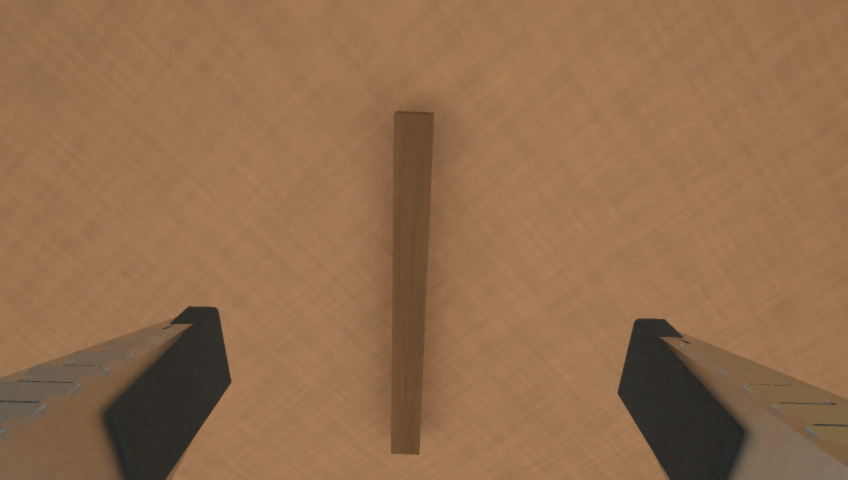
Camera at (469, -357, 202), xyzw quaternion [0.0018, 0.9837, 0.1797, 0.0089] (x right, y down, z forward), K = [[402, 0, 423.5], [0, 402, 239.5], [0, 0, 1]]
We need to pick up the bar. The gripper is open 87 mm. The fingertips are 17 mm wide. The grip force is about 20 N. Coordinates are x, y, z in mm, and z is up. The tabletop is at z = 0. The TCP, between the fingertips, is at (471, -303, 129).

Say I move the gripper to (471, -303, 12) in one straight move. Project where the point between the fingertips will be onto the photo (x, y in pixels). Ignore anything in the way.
(428, 205)

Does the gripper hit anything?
No.
